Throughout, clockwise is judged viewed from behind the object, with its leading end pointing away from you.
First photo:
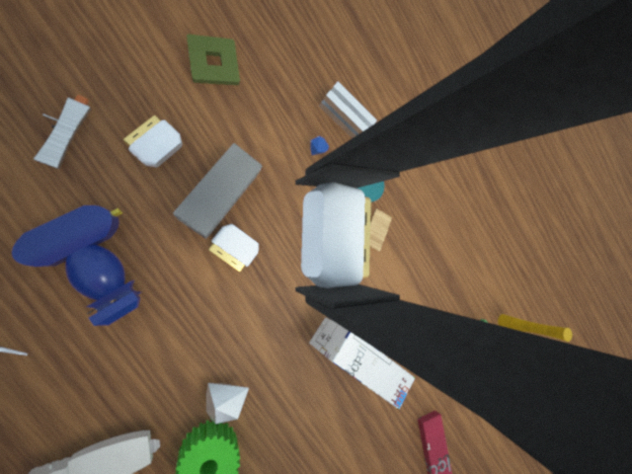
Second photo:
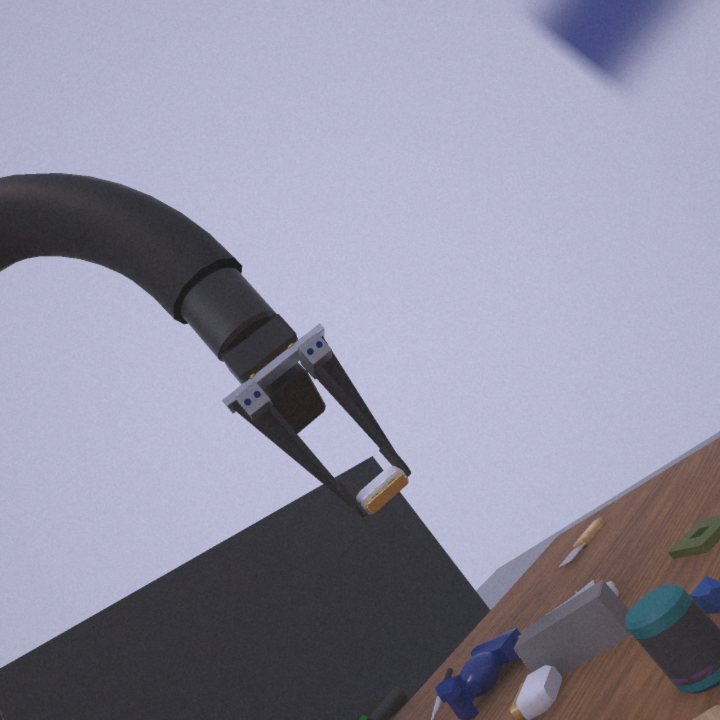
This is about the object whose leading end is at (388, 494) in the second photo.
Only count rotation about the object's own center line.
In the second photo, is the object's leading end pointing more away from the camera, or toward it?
Toward
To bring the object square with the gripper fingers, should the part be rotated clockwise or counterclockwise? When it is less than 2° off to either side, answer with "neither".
neither
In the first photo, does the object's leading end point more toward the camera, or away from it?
Away
